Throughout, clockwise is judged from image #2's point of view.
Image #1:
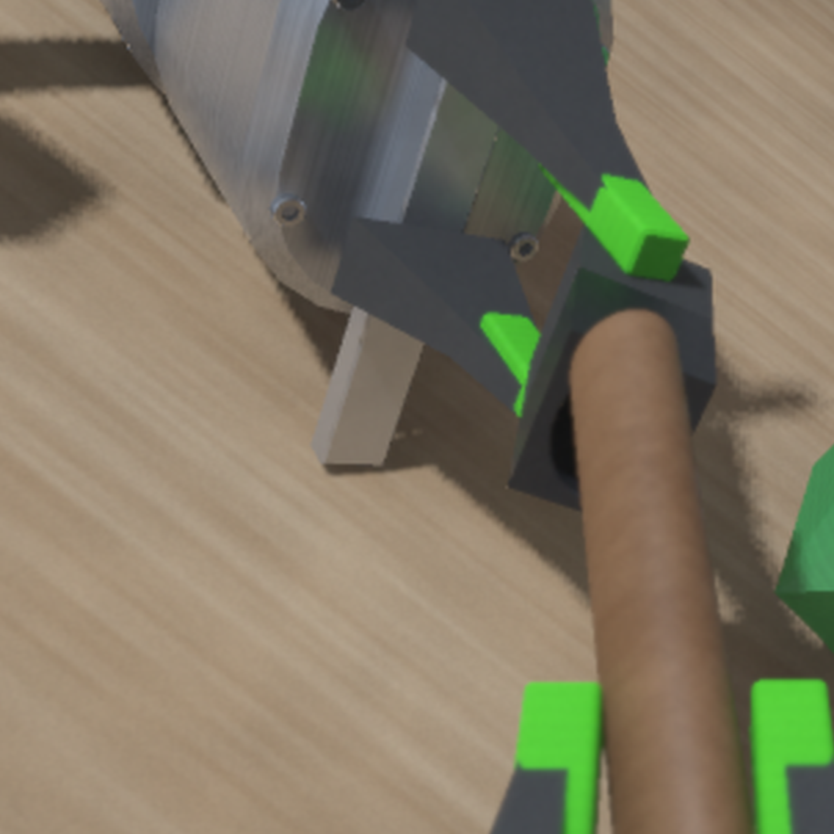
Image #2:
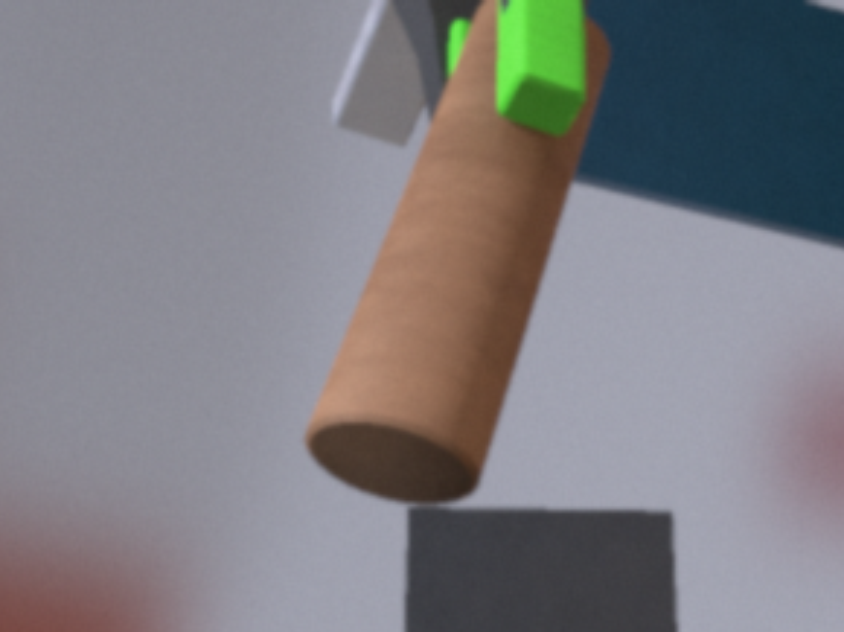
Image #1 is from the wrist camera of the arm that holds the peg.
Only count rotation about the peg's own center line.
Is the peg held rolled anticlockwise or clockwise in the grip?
Anticlockwise
